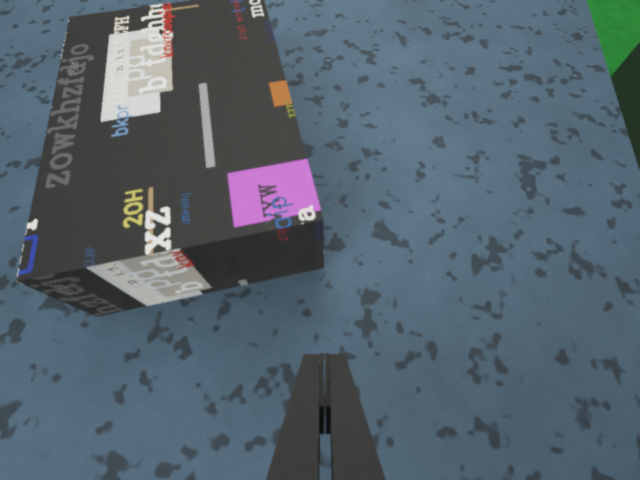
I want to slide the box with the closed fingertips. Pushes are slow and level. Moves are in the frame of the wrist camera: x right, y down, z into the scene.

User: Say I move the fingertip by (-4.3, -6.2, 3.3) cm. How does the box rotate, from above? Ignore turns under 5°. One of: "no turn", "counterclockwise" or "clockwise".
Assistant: no turn

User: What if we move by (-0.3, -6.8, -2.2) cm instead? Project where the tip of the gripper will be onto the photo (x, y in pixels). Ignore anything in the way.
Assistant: (313, 96)

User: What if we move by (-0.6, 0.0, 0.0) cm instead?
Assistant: (304, 365)

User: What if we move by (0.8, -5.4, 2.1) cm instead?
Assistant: (345, 187)

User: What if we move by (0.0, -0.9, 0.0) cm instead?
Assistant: (324, 335)

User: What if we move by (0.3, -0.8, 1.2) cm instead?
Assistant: (333, 326)

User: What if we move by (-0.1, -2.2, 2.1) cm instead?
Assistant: (320, 279)

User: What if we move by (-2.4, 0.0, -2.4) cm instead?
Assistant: (212, 406)
